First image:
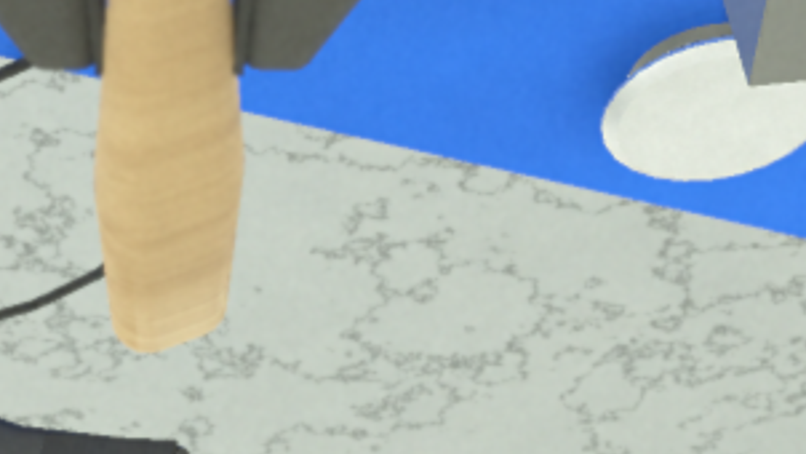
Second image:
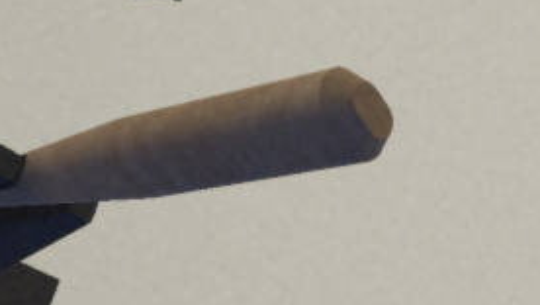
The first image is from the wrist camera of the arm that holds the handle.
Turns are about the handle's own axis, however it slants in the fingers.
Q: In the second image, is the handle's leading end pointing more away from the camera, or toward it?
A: toward
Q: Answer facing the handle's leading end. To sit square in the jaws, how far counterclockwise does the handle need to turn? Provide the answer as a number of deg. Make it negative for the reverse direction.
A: 21
